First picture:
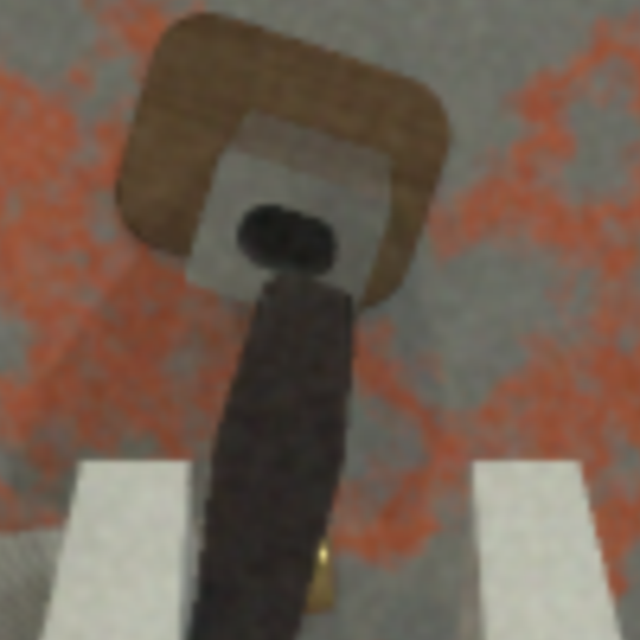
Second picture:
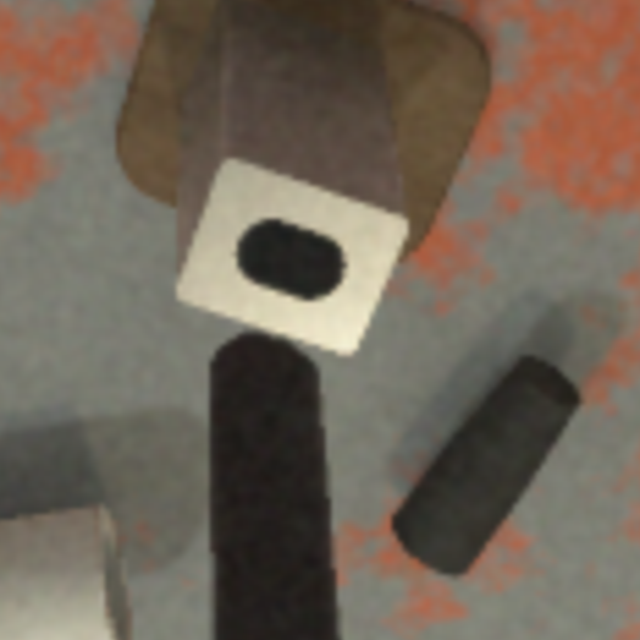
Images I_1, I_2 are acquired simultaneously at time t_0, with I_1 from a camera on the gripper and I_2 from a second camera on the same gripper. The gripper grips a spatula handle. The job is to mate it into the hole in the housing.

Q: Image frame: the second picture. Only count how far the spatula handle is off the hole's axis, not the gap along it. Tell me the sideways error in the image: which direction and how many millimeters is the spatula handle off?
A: Left, 3.1 mm

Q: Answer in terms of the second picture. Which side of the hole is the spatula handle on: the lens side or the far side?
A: the lens side
